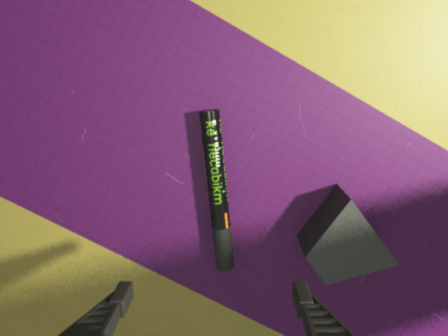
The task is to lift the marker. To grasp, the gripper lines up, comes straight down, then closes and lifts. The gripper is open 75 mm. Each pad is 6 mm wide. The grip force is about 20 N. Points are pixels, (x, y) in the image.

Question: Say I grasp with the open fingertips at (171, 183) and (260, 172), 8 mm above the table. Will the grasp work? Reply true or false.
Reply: true
